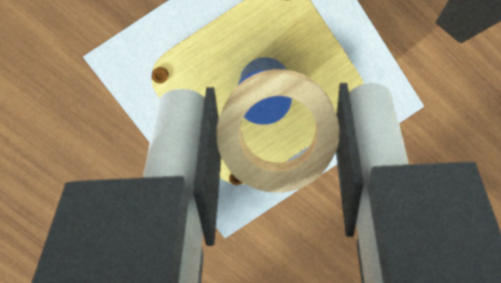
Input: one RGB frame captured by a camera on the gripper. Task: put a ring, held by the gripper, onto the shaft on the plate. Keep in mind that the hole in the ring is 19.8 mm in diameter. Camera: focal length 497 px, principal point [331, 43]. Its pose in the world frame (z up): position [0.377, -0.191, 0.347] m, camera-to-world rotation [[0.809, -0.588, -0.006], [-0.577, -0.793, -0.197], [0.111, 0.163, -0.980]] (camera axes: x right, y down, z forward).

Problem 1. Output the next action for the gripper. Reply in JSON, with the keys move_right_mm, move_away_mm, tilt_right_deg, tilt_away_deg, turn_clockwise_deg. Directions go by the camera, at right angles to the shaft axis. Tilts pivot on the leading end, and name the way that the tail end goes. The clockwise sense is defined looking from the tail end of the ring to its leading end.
{"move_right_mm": -4.6, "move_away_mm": -1.0, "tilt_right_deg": 1, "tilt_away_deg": 3, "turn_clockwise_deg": 0}

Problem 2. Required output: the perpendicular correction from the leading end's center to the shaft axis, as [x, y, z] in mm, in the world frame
[-3.0, 3.6, 0.0]

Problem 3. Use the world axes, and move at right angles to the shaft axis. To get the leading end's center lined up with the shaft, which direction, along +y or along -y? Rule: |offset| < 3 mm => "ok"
+y

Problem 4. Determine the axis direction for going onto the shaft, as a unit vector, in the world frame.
[0.00, 0.00, -1.00]
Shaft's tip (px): [263, 97]
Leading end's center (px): [278, 126]
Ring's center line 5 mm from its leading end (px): [278, 131]
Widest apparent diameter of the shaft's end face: 57 px
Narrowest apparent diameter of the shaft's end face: 55 px
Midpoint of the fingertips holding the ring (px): [278, 113]
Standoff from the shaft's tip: 24 mm
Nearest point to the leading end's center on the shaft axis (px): [261, 122]
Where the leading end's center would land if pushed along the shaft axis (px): [278, 101]
